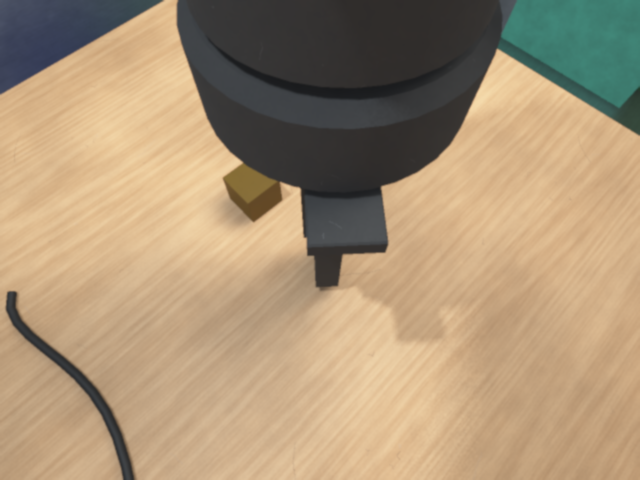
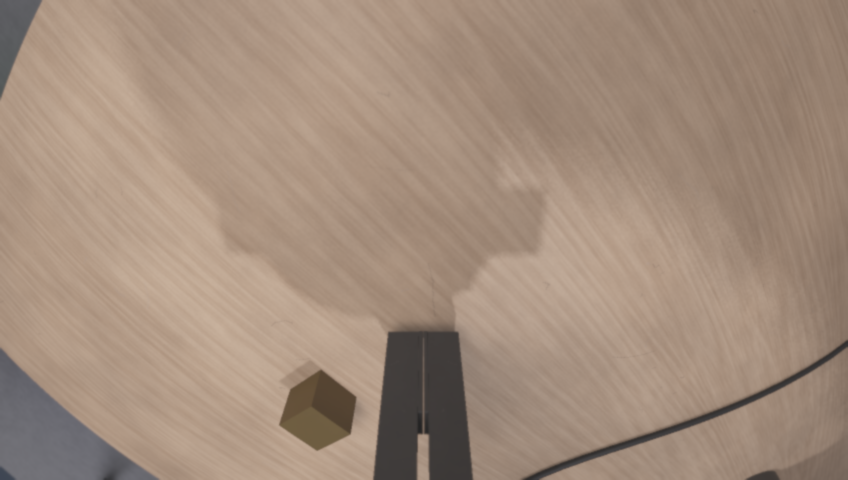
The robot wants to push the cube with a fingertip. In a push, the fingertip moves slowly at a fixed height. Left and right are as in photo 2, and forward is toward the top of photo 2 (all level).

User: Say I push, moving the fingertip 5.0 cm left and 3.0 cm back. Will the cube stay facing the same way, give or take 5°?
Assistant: No.
